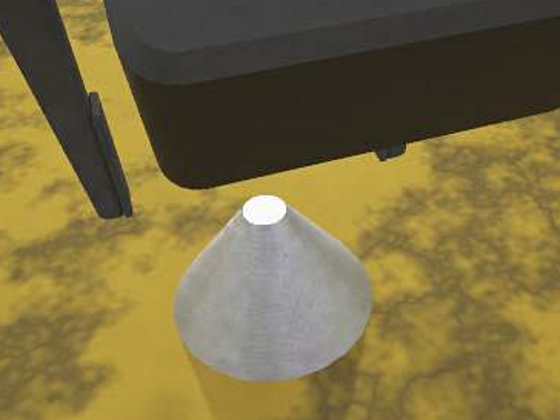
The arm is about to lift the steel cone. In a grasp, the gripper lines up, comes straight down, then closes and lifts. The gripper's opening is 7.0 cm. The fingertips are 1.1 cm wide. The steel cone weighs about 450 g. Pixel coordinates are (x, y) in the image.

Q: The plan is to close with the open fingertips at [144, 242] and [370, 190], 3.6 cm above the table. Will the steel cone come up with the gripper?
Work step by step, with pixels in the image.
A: Way in: clear.
The fingers overlap it by 0.4 cm from their tips.
They meet a corner or a slope.
That's too steep for friction to hold.
Answer: No.
